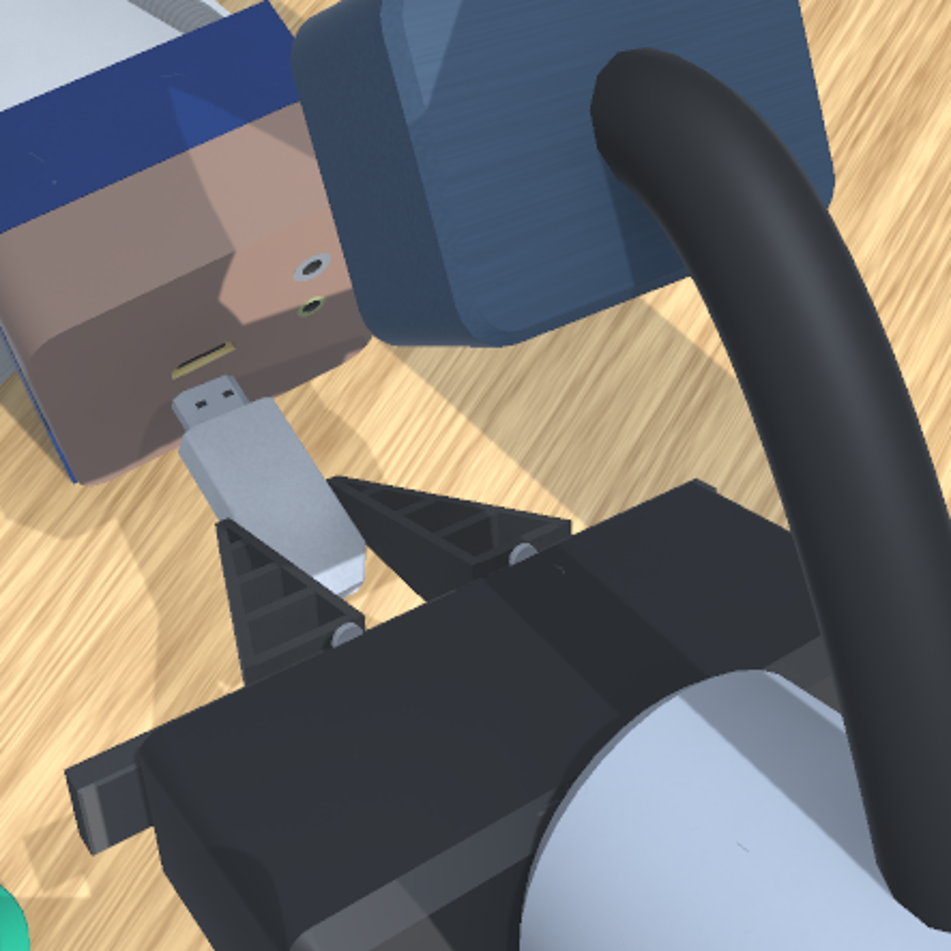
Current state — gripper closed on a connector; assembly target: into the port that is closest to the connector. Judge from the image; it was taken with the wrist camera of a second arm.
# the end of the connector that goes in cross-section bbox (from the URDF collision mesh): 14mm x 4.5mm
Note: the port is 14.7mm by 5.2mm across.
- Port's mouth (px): [203, 359]
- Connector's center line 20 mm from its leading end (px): [251, 467]
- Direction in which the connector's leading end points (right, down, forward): [-0.52, -0.78, 0.35]
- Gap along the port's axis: 7.1 mm
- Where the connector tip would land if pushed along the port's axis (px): [186, 360]

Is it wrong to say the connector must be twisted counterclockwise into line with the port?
No

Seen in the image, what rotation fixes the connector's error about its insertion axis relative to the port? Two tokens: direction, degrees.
anticlockwise 15

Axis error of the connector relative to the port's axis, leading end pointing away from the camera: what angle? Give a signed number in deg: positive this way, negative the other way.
0

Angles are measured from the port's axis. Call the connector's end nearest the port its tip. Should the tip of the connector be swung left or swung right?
It should be swung right.

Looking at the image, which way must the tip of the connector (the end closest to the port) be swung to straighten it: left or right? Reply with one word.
right

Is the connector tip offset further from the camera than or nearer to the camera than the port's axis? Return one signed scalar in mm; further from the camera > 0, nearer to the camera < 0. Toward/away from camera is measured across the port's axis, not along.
-3.5

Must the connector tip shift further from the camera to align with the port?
Yes
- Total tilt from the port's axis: 2°
